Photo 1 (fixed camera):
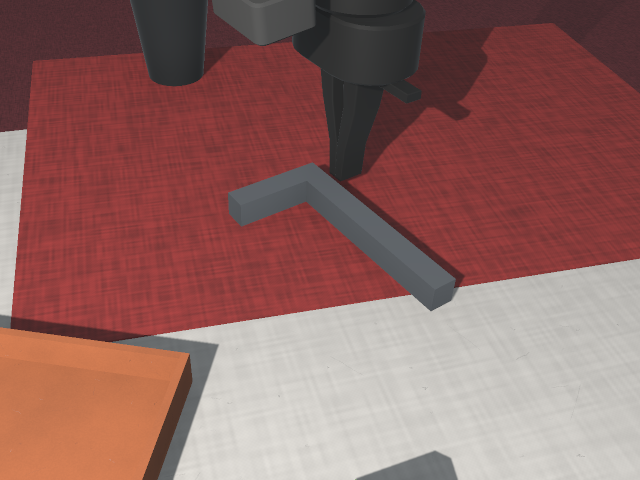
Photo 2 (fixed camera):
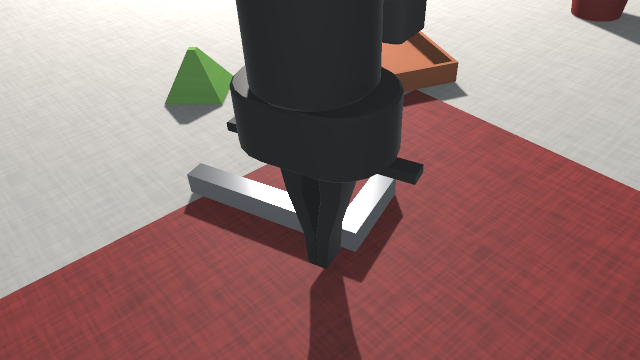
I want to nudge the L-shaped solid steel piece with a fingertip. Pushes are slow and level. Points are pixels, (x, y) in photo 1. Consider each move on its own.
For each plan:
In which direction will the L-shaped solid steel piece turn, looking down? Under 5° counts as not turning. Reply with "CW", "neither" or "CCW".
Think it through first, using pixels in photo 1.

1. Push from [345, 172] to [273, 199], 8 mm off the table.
Center of mass: [339, 221]
Looking along the push, its line passes 41 mm right of the center of mass.
Pushing on the right turns it counterclockwise.
Answer: CCW

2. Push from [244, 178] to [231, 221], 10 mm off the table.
Center of mass: [339, 221]
Looking along the push, its line passes 66 mm right of the center of mass.
Pushing on the right turns it counterclockwise.
Answer: CCW

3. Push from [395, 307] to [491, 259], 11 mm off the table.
Center of mass: [339, 221]
Looking along the push, its line passes 80 mm right of the center of mass.
Pushing on the right turns it counterclockwise.
Answer: CCW
